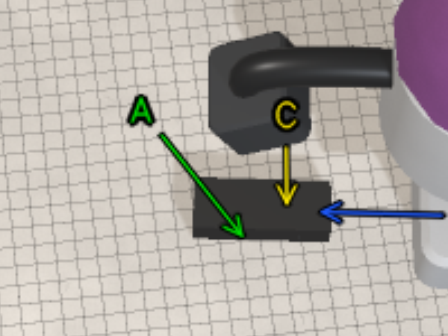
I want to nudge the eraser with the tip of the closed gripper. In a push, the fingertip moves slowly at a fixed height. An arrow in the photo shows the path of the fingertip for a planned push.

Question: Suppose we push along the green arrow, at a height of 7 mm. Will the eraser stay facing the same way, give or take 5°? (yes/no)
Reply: no
